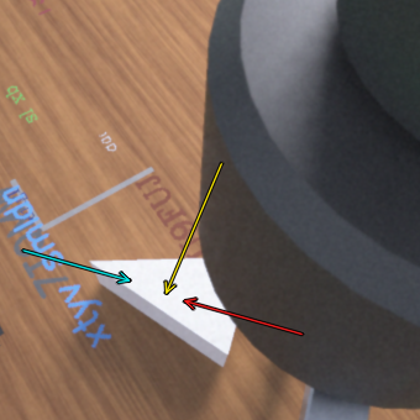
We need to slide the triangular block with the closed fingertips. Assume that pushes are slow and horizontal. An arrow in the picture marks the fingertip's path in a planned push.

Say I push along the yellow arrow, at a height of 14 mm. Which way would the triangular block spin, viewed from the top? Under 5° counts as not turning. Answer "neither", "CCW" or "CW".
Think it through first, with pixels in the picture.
The push goes from [221, 163] to [166, 292].
In the picture, it goes mostly down.
The center of mass is at [189, 299].
The push's line passes left of the center of mass.
Pushing down, left of the center of mass, turns it counterclockwise.
Answer: CCW
